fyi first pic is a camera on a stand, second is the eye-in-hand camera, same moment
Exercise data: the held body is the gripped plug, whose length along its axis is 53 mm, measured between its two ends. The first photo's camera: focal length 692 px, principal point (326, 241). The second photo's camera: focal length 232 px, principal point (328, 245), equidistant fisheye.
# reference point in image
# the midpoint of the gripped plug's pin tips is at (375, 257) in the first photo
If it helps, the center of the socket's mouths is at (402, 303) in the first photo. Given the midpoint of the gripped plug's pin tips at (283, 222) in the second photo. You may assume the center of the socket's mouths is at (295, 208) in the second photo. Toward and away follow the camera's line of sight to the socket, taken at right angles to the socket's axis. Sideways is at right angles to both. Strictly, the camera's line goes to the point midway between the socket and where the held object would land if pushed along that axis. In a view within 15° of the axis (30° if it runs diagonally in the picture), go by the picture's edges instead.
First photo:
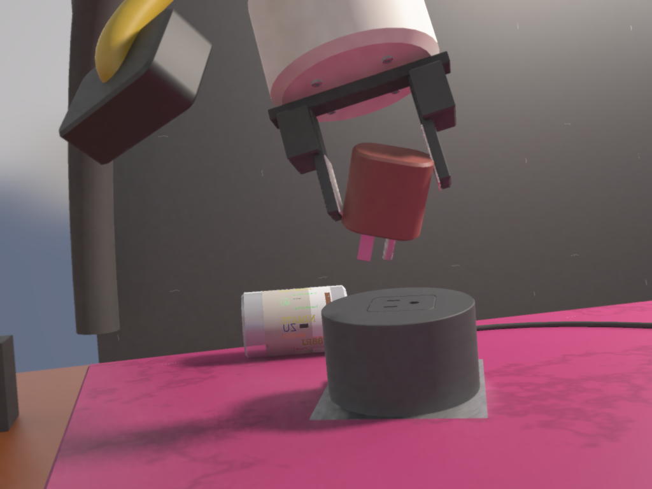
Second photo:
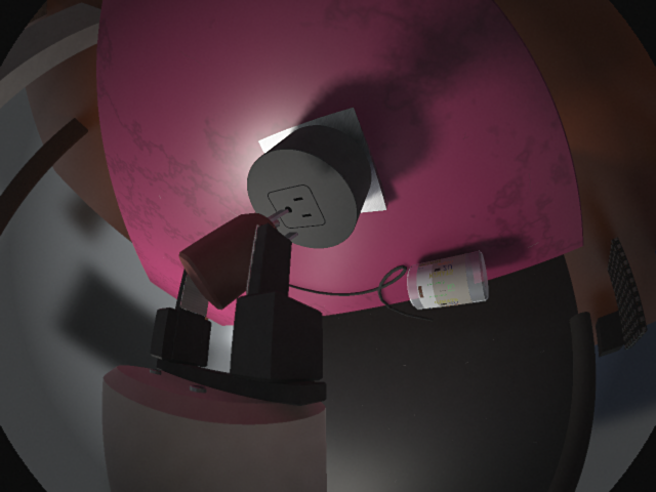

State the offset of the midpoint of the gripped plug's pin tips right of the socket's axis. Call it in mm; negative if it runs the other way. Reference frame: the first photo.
-11.4
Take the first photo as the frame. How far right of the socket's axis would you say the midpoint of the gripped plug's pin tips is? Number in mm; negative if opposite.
-11.4
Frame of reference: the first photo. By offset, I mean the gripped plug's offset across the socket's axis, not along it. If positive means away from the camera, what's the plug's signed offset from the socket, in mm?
-7.3 mm
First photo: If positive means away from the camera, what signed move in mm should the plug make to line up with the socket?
+7.3 mm
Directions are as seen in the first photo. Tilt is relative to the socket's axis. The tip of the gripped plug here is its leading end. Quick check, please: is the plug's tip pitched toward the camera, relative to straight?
No
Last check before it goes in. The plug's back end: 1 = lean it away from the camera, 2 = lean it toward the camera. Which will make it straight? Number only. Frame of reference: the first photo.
1
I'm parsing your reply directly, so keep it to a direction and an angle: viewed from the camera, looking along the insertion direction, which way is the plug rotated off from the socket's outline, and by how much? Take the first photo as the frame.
counterclockwise 4°
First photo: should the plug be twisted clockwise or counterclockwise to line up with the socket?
clockwise
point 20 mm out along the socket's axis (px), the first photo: (399, 263)
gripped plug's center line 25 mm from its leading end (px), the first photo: (383, 209)
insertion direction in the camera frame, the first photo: [0.09, 0.99, 0.14]
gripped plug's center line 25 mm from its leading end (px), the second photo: (245, 247)
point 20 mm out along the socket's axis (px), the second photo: (281, 229)
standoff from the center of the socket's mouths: 25.7 mm
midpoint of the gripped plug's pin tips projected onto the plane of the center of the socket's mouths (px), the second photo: (303, 194)
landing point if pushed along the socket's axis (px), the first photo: (379, 308)
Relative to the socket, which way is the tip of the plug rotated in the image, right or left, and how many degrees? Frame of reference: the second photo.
Right, 19 degrees
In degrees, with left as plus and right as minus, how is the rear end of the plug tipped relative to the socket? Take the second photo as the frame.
+19°
